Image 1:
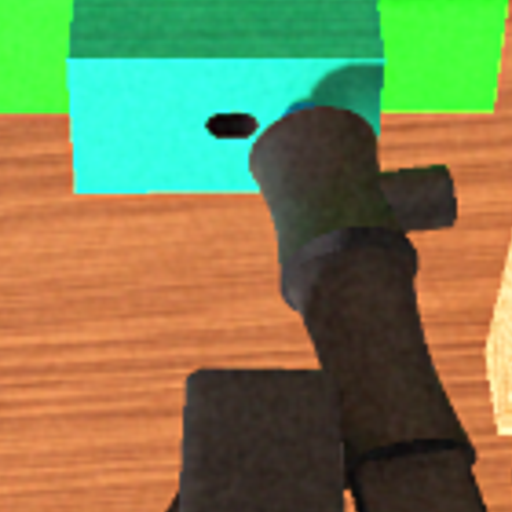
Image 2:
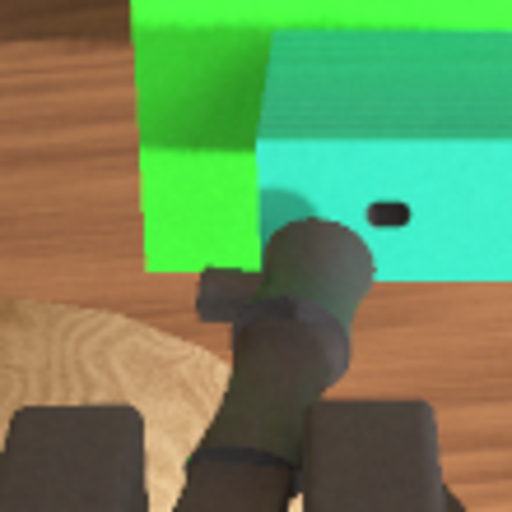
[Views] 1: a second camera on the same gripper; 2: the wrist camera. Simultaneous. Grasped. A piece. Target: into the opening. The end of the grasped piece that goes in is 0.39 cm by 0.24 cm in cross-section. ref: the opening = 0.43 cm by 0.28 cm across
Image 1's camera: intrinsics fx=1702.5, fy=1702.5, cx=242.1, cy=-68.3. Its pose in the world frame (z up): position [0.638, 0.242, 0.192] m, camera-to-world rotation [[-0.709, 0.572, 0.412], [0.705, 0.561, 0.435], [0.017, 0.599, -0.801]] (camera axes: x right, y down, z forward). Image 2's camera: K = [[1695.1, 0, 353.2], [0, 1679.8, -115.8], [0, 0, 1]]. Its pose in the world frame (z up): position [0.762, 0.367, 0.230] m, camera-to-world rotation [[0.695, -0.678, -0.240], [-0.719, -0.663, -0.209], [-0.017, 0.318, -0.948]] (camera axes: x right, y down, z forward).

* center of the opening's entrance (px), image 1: (232, 125)
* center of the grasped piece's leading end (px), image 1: (300, 110)
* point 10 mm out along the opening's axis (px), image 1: (233, 215)
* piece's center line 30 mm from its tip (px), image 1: (389, 407)
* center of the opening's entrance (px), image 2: (388, 214)
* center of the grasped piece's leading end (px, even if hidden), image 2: (329, 235)
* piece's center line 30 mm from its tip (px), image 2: (258, 436)
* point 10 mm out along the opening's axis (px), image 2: (388, 271)
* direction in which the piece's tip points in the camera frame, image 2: [0.17, -0.33, 0.93]
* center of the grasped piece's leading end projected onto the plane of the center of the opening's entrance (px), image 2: (329, 233)
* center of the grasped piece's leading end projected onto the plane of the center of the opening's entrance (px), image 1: (300, 107)

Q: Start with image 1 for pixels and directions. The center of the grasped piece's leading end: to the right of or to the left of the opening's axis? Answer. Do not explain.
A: right

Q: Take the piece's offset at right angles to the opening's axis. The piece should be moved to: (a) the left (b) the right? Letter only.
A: a

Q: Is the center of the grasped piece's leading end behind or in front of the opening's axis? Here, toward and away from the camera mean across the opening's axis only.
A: in front

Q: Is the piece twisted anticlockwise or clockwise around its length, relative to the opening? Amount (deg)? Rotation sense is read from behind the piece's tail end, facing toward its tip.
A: 0°

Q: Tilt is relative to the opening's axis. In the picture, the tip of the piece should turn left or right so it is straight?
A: right

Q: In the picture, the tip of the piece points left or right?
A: left

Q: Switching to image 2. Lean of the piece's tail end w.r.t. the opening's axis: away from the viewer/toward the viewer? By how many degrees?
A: away, 1°
